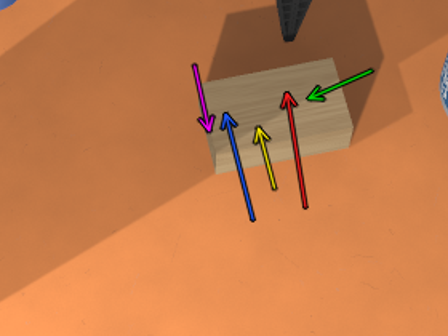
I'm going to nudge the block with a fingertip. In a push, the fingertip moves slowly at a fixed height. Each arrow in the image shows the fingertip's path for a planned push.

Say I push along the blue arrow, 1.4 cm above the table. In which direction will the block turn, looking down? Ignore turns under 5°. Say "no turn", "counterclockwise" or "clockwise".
clockwise
